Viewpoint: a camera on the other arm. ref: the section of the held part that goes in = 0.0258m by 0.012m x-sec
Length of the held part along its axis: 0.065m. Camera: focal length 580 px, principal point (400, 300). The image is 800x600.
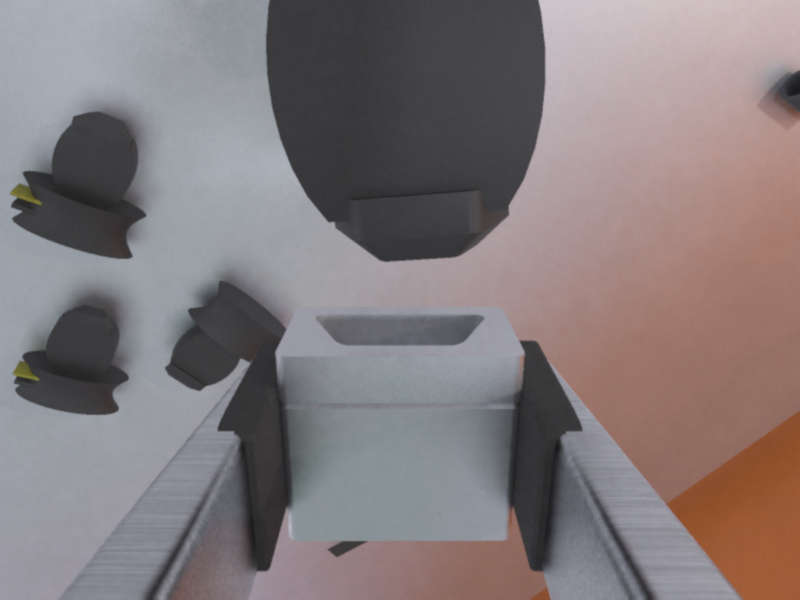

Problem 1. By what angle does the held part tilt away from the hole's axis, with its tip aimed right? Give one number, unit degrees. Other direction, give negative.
5
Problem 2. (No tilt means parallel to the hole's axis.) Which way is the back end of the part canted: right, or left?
It's canted left.
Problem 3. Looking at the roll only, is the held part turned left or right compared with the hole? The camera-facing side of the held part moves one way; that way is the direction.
left
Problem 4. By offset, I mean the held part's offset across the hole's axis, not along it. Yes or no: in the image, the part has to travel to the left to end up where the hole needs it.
Yes
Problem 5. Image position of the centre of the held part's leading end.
(421, 252)
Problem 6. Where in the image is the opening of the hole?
(399, 328)
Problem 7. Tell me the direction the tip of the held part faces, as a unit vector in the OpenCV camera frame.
[0.09, 0.94, 0.32]
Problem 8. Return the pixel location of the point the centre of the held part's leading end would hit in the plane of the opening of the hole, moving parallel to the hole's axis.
(420, 329)
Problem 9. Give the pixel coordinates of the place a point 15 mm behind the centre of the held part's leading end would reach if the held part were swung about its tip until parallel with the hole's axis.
(422, 143)
